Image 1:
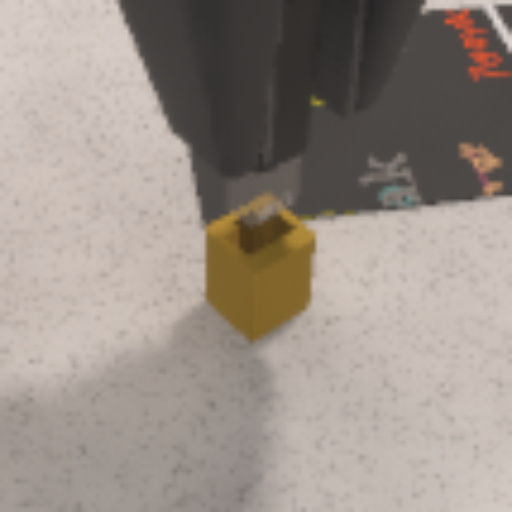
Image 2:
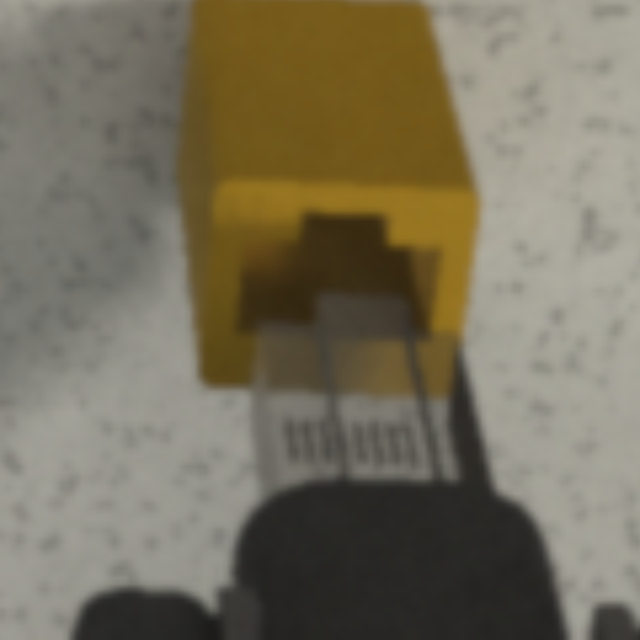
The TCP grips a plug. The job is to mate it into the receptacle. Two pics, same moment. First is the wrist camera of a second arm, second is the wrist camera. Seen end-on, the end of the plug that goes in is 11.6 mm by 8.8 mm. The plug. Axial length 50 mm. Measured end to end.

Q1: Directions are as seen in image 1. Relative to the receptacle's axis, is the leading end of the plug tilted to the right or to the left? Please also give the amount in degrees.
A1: 0°
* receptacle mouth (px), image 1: (261, 232)
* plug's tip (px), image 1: (262, 206)
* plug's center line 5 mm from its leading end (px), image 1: (263, 187)
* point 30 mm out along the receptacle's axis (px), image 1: (266, 112)
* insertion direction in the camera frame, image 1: [0.02, 0.79, 0.61]
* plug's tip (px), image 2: (352, 370)
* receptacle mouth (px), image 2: (338, 291)
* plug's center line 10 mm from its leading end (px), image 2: (374, 492)
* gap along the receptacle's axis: 7 mm
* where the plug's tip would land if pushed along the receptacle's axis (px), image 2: (338, 291)
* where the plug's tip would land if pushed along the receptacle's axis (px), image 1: (261, 232)
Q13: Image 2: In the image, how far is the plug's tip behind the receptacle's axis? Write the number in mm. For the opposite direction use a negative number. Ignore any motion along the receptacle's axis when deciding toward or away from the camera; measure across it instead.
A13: 0
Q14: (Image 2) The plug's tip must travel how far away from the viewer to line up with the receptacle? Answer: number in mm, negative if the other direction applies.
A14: 0
